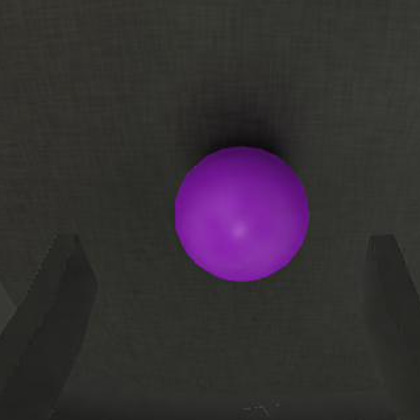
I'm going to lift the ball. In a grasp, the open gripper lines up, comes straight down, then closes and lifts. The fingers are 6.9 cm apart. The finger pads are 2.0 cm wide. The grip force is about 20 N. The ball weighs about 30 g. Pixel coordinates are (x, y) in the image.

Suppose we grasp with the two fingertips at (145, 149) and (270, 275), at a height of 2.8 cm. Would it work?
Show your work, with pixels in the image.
Way in: clear.
The fingers overlap it by 1.8 cm from their tips.
Width at the pads: 4.3 cm
Once gripped, the pads press on it about 10° from head-on.
Weight: about 30 g
Center of mass: (241, 213), 0.6 cm horizontally from the middle of where it's gripped
The pads can hold that.
Answer: Yes
